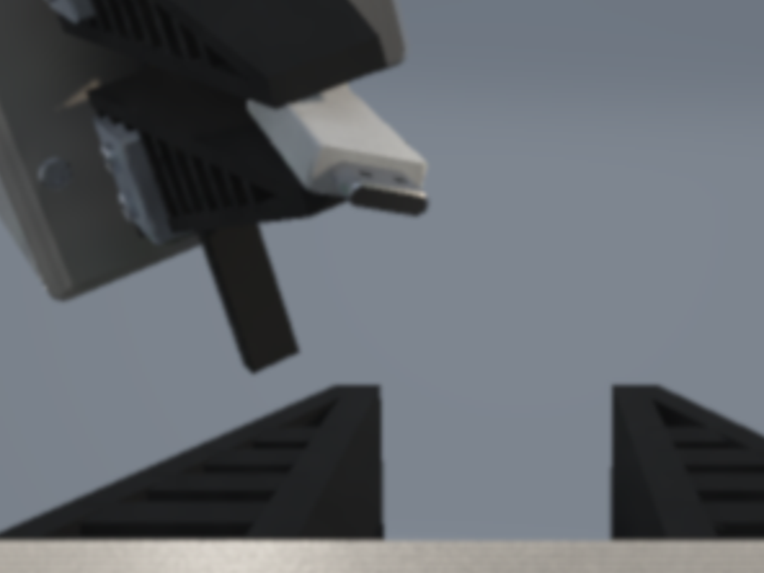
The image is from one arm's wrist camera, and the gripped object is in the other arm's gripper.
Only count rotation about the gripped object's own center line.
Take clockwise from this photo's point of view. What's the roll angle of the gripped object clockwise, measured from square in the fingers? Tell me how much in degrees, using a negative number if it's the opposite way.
30

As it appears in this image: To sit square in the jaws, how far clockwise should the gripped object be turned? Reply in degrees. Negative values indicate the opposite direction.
-30

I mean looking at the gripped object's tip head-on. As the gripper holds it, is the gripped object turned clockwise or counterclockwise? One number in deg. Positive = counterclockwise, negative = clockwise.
-30
